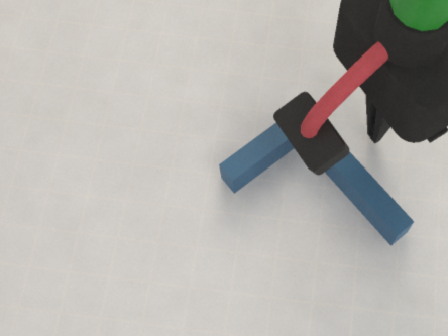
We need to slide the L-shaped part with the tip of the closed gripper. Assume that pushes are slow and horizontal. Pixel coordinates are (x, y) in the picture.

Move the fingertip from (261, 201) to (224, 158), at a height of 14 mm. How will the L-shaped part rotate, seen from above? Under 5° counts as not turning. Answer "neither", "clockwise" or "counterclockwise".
clockwise
